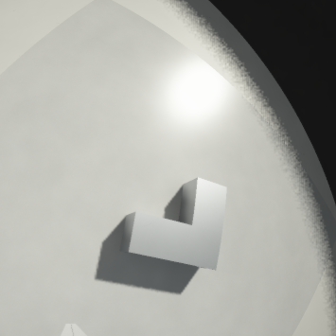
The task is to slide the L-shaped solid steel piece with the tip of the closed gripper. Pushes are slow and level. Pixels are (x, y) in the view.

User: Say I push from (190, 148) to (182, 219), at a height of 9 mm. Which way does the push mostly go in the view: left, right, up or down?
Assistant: down

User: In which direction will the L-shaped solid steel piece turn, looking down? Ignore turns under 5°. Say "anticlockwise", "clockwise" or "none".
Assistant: none
